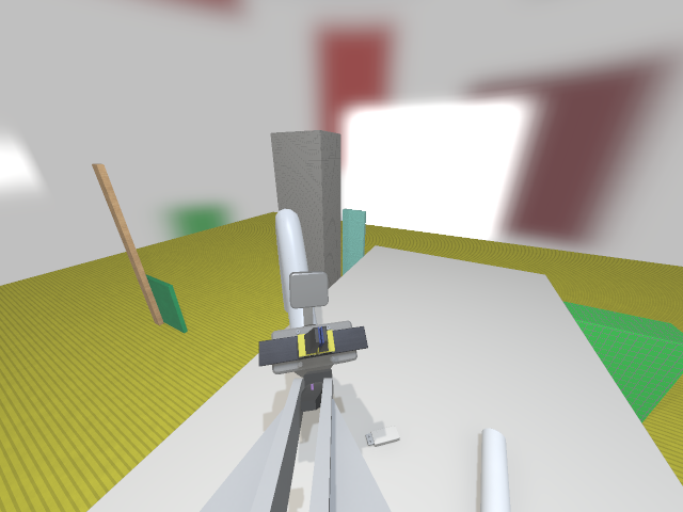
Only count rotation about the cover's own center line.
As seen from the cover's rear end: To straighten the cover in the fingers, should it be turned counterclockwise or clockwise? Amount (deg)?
7° clockwise
